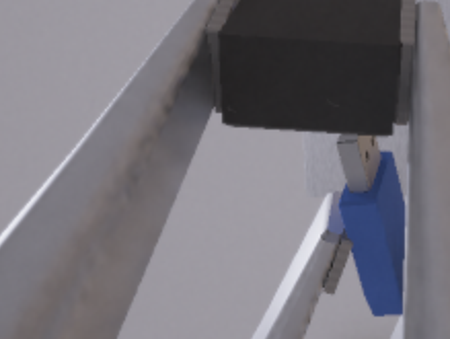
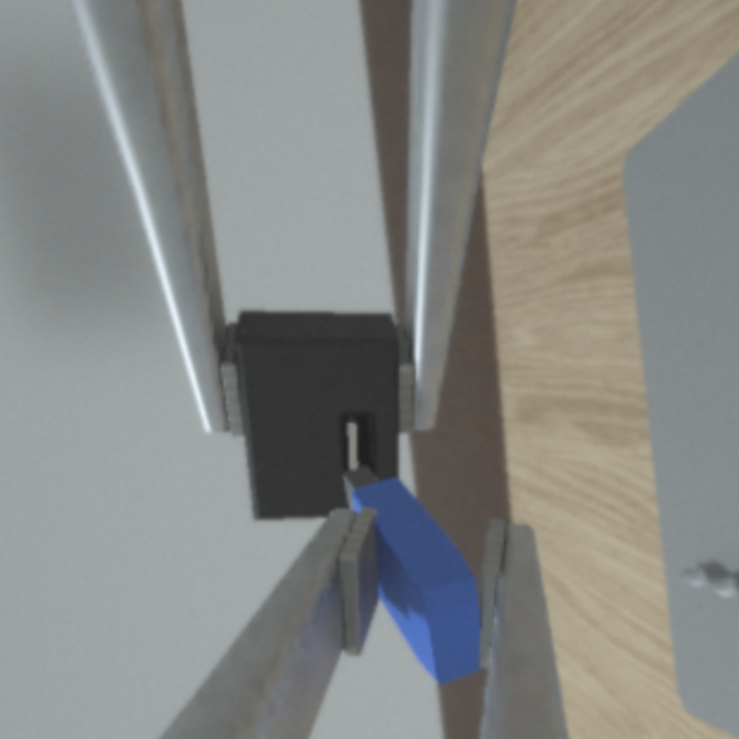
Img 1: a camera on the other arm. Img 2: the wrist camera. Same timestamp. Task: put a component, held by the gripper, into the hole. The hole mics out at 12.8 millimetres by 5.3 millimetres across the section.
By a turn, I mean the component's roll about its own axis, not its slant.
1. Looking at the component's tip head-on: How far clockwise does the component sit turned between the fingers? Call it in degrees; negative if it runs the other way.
+8
